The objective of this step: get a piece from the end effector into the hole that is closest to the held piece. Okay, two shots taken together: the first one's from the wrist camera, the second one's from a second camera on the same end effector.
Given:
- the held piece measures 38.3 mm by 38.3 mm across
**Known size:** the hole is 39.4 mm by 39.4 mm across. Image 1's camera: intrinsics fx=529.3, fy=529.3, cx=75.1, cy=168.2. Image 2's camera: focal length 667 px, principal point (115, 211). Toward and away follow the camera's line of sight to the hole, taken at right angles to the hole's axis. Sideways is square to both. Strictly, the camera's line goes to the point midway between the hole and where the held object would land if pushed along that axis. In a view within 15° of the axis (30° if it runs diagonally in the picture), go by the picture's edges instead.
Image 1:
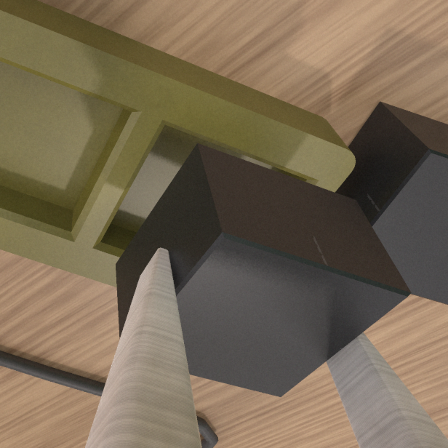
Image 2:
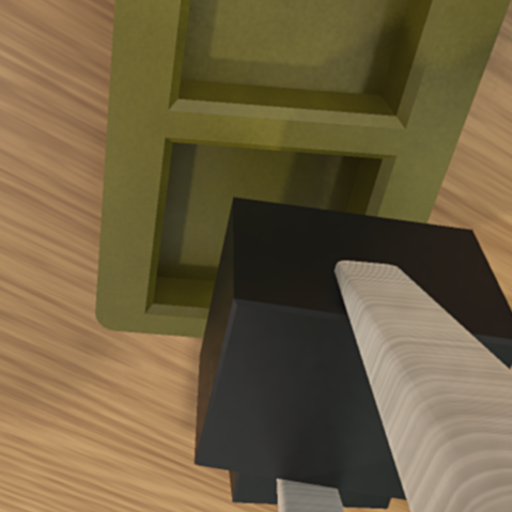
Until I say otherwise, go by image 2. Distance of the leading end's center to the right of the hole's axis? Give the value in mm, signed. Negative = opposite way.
8.1
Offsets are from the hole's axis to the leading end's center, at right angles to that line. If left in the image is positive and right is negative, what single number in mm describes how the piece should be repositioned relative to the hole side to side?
+8.1 mm
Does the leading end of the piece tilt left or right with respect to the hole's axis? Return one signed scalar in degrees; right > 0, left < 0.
6
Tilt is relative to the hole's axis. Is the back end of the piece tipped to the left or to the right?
left
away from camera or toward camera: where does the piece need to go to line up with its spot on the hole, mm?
toward camera, 3.2 mm
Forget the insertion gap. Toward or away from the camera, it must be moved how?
Toward the camera
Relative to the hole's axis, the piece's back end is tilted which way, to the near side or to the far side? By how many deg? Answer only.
1° to the far side
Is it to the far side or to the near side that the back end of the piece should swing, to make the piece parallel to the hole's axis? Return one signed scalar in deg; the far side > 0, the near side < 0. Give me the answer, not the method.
-1
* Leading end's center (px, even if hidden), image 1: (228, 232)
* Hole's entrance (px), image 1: (199, 216)
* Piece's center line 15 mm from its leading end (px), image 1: (243, 284)
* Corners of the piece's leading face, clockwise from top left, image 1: (197, 144), (350, 199), (251, 300), (118, 261)
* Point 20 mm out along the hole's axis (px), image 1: (212, 269)
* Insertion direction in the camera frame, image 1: [0.05, -0.53, 0.85]
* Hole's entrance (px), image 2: (260, 241)
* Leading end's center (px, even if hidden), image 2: (321, 296)
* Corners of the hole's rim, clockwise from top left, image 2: (173, 146), (385, 162), (334, 323), (153, 308)
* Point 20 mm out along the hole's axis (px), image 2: (275, 306)
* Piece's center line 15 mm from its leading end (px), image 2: (331, 359)
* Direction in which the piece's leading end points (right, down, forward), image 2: [0.14, -0.58, 0.80]
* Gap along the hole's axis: 16.6 mm
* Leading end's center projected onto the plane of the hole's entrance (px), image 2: (303, 243)
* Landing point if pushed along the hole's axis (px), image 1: (215, 190)
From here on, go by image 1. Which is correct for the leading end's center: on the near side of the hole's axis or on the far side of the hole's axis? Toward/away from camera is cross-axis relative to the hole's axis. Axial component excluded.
Near side
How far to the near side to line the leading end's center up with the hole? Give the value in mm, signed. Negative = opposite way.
-6.7
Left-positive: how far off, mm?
-5.5 mm
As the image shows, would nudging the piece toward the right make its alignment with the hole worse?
Yes
